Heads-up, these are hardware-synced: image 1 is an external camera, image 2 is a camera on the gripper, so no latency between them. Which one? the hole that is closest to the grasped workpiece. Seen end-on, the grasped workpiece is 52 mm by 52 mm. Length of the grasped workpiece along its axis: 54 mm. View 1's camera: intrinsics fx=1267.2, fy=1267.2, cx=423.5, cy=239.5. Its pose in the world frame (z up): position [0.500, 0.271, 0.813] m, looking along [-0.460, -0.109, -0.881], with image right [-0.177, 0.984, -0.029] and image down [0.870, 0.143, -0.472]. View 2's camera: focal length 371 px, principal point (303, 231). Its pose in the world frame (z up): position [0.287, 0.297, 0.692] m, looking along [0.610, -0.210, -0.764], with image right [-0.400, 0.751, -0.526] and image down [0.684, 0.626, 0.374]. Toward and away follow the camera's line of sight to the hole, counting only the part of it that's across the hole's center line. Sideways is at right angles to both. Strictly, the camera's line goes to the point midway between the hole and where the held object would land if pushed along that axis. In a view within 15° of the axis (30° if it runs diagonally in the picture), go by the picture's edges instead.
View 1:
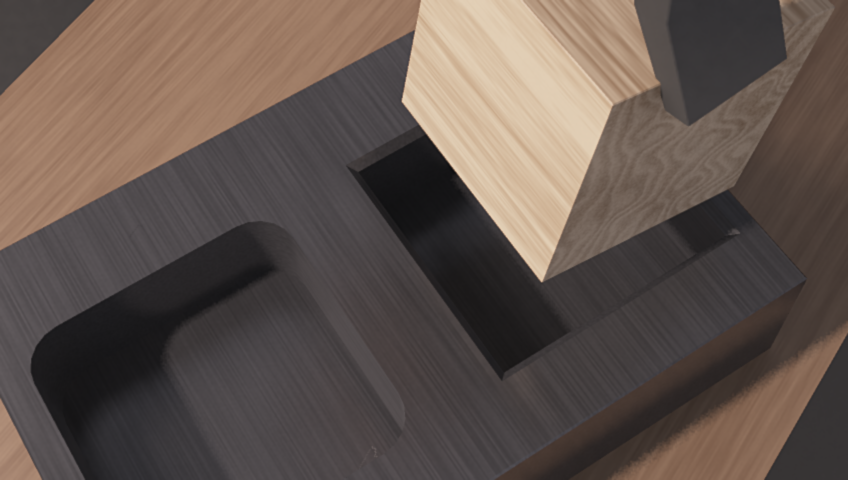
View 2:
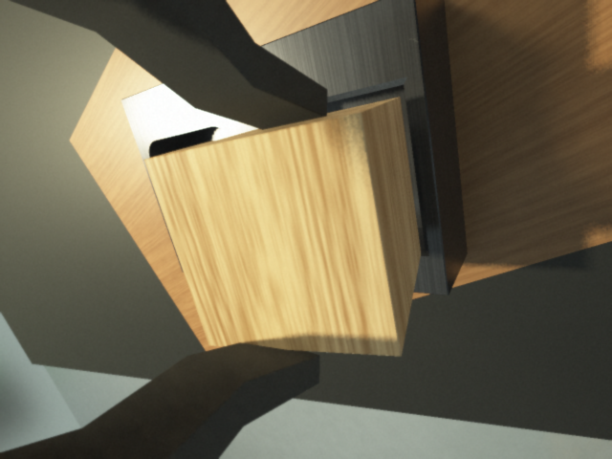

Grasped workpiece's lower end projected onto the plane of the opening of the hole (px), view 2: (354, 178)
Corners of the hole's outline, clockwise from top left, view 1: (357, 167), (569, 49), (727, 231), (504, 369)
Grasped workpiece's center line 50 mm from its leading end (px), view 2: (276, 247)
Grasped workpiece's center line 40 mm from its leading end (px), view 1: (616, 12)
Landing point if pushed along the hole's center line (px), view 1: (562, 182)
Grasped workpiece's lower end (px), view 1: (567, 144)
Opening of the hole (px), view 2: (338, 181)

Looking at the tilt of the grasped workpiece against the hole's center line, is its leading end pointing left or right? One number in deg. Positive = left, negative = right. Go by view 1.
8
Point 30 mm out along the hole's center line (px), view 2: (298, 205)
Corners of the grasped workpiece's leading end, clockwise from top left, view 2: (253, 129), (400, 96), (420, 253), (286, 260)

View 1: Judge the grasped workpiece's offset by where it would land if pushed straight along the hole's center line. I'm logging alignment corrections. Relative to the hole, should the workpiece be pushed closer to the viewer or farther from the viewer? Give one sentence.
It should be pushed closer to the viewer.

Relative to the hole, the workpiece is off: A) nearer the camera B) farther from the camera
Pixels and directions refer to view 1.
B
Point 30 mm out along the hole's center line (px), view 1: (546, 124)
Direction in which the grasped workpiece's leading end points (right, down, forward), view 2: [0.35, -0.36, 0.86]
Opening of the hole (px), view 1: (538, 198)

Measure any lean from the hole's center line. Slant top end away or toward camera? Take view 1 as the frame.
toward
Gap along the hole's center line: 16 mm
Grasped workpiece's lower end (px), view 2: (335, 190)
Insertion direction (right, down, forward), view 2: [0.53, -0.37, 0.76]

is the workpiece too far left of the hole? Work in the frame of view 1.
no
